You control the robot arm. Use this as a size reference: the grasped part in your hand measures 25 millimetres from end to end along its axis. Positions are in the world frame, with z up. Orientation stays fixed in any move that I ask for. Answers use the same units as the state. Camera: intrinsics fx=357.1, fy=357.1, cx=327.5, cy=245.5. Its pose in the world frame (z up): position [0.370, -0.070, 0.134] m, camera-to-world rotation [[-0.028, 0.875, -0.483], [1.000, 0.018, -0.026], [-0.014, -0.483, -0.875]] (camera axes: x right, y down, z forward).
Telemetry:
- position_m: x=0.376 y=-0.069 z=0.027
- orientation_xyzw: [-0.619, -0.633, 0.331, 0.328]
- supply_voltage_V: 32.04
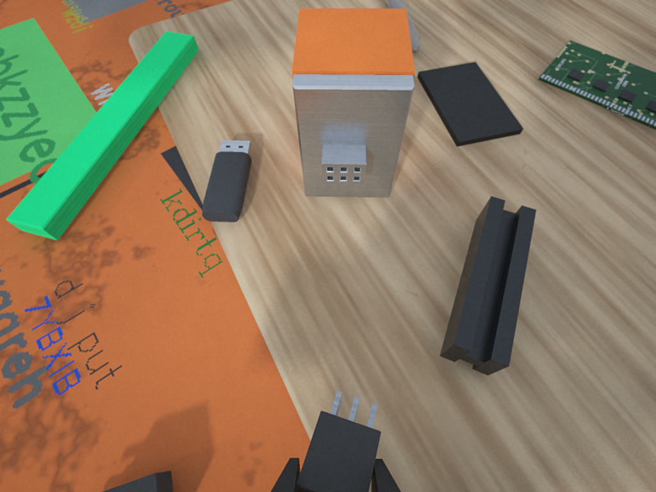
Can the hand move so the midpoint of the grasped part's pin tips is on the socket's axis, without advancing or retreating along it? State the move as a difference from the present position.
x=0.000 y=-0.004 z=0.005
